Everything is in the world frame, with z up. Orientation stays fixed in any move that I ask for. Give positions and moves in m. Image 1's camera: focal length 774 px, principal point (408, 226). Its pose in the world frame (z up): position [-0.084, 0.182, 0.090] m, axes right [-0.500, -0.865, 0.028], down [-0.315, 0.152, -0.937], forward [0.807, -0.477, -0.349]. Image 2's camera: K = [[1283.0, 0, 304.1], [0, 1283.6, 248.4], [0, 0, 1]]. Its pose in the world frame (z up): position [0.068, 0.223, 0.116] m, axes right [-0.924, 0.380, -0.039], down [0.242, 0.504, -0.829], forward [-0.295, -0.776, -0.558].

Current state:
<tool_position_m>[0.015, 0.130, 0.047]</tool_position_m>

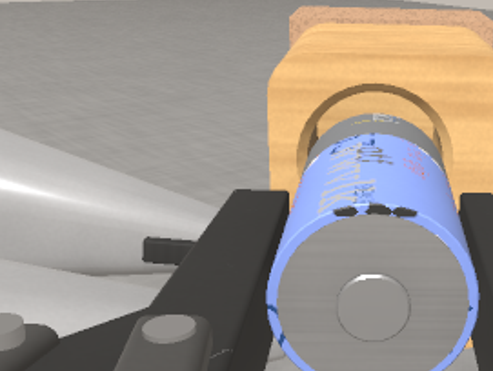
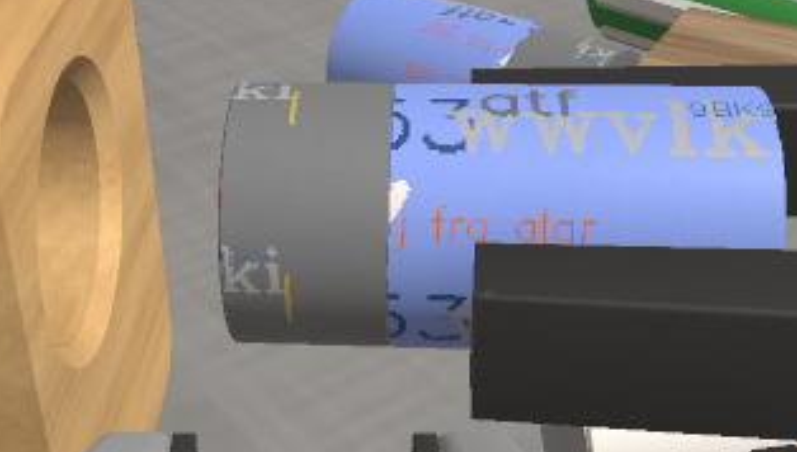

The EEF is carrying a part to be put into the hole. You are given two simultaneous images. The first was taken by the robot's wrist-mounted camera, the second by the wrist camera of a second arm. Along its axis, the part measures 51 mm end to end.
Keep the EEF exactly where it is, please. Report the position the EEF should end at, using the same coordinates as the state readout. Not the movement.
[0.015, 0.130, 0.047]
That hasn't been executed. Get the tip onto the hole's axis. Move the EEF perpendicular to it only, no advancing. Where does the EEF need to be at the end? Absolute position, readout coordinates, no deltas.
[0.015, 0.130, 0.047]
